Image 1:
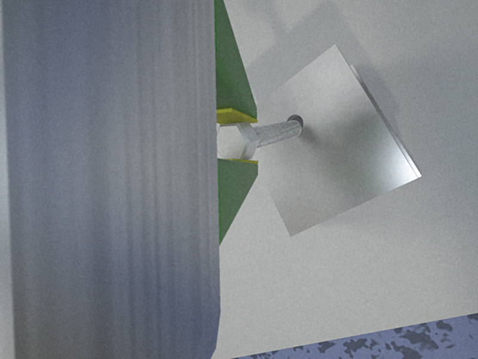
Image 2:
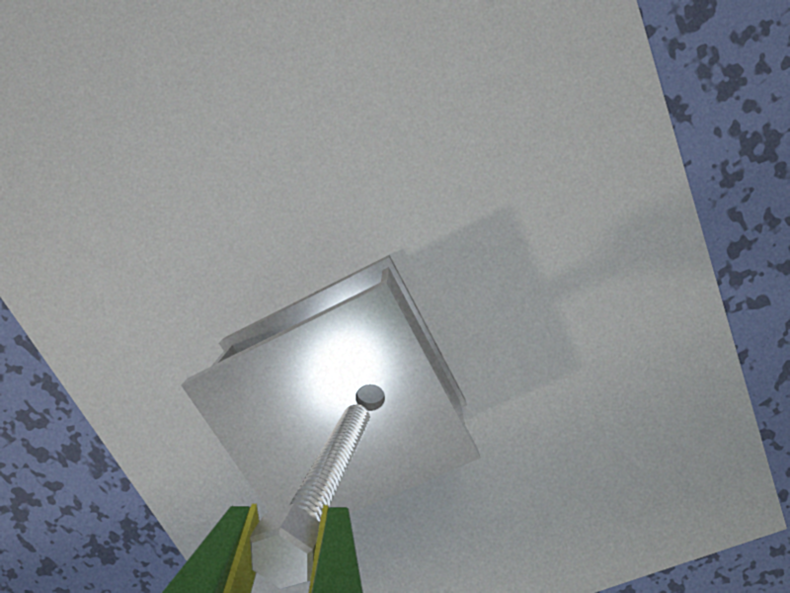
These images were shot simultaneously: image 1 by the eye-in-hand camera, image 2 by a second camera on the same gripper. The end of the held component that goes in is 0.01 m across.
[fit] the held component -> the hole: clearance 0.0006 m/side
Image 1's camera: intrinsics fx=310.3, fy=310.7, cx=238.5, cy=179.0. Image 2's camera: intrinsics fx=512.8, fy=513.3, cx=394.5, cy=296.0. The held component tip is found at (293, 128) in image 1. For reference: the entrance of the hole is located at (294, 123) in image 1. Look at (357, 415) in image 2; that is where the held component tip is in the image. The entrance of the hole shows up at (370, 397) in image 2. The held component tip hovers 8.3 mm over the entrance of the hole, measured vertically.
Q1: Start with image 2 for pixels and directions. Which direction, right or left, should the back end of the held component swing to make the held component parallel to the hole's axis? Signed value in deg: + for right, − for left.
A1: 11
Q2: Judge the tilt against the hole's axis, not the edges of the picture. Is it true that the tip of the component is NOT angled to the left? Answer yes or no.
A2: yes
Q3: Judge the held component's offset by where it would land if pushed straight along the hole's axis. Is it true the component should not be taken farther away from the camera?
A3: Yes
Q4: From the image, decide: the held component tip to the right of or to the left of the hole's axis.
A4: left
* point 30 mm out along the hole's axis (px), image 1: (272, 117)
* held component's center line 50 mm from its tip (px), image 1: (251, 138)
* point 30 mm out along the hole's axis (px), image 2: (364, 443)
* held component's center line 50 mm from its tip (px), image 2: (306, 510)
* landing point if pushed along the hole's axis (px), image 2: (359, 404)
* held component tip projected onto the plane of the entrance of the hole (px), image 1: (299, 130)
